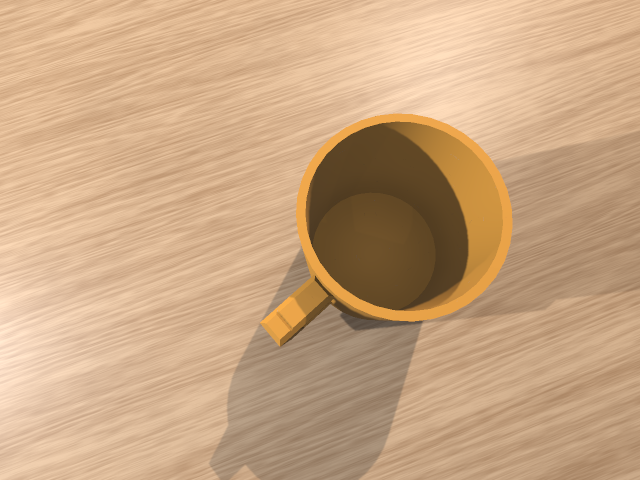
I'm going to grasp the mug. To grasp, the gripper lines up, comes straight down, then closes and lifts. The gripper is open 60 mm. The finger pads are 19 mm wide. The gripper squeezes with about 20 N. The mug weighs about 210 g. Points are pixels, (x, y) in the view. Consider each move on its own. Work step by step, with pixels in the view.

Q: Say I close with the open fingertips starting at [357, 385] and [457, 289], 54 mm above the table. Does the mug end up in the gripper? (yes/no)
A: Way in: a finger hits the mug at [495, 277].
Answer: no

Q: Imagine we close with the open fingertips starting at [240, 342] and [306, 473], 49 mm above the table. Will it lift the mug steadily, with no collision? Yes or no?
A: Way in: clear.
Between the pads: nothing. They close 5 mm to the side of it.
Answer: No

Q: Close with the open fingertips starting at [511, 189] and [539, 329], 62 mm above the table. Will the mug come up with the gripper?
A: Way in: clear.
Between the pads: nothing. They close 5 mm to the side of it.
Answer: No

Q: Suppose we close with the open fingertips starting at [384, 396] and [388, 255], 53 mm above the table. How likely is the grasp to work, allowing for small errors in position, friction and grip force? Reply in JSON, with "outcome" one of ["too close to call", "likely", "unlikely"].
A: Way in: clear.
The fingers overlap it by 33 mm from their tips.
Width at the pads: 4 mm
Once gripped, the pads press on it head-on.
Weight: about 210 g
Center of mass: [373, 247], 33 mm horizontally from the middle of where it's gripped
The pads can hold that.
Answer: {"outcome": "likely"}

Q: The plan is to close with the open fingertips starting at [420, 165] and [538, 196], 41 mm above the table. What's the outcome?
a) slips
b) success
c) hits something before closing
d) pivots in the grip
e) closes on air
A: Way in: a finger hits the mug at [433, 119].
Answer: c
